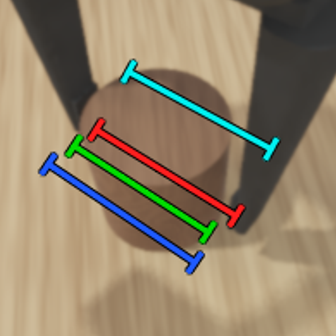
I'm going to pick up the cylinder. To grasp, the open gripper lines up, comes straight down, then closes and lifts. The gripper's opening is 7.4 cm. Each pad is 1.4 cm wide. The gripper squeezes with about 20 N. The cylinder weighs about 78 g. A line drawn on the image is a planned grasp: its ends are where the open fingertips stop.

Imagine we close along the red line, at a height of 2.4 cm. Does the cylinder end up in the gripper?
Yes.
